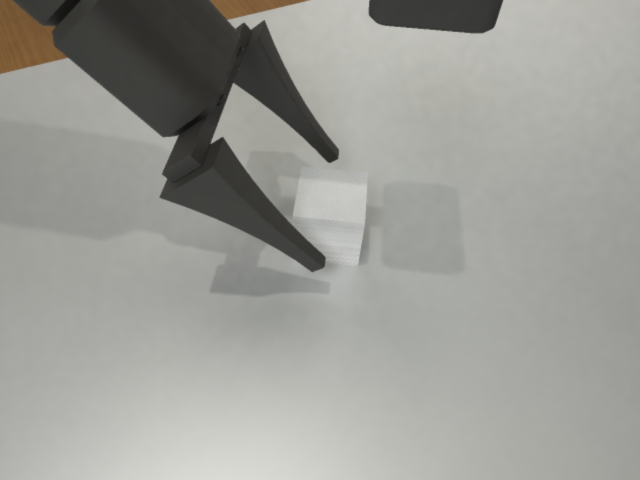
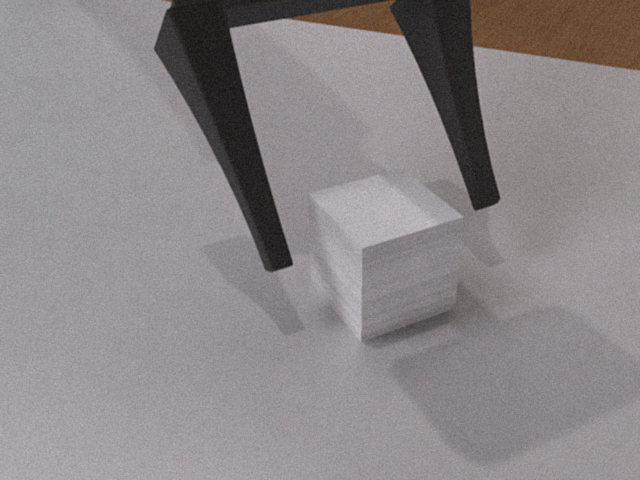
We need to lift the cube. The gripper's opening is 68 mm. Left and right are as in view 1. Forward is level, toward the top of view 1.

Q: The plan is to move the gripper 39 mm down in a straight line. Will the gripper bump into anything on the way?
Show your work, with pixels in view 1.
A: Path of the gripper's tip: (327, 206) to (324, 252)
Height above the table: 21 mm to -18 mm
After 19 mm, a finger hits the table at (327, 186).
Answer: Yes
